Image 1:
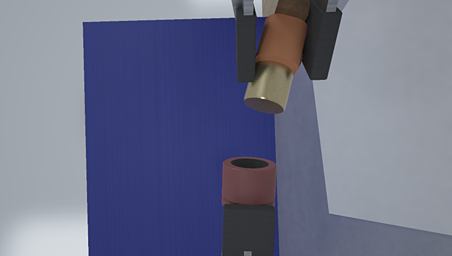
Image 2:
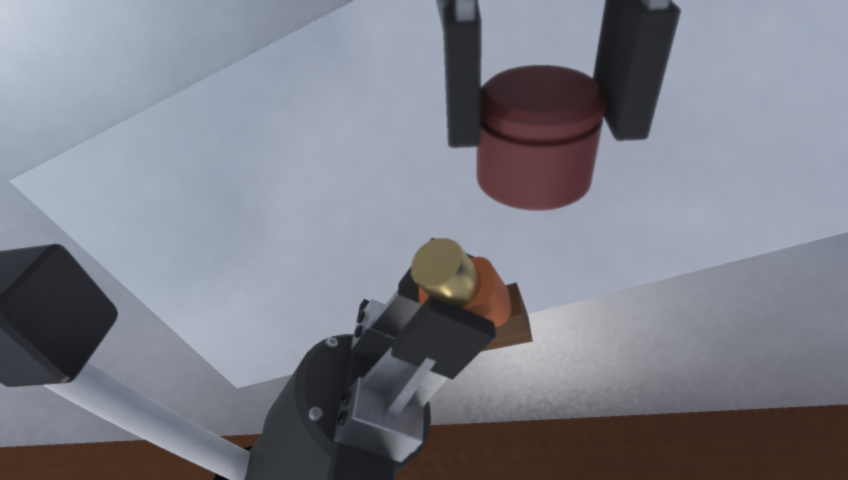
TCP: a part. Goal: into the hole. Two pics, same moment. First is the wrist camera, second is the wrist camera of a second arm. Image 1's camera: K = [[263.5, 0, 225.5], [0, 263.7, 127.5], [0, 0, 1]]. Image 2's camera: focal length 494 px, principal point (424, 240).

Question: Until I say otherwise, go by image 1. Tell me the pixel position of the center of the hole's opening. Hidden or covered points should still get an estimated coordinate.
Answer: (249, 163)
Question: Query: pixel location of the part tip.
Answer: (263, 106)
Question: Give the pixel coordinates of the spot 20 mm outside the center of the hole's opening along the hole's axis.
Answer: (251, 125)
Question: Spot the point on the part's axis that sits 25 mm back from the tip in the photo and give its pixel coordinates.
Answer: (277, 53)
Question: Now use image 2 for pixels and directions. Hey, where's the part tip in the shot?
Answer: (436, 261)
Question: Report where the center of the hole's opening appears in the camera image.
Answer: (532, 177)
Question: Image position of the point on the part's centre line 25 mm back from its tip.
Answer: (464, 296)
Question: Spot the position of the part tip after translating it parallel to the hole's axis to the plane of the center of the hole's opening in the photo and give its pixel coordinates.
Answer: (429, 174)
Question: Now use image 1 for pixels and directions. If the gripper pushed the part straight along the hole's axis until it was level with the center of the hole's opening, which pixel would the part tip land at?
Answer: (260, 179)
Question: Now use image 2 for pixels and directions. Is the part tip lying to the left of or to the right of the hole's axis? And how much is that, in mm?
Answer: left, 26.3 mm
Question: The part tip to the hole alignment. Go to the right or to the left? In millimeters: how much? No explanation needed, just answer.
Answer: right, 26.3 mm
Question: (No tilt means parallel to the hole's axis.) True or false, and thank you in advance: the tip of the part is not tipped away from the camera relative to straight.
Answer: True
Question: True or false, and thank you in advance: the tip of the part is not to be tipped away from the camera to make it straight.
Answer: False
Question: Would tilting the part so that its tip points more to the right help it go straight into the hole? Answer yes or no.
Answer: yes
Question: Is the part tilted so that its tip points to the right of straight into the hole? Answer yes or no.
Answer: no
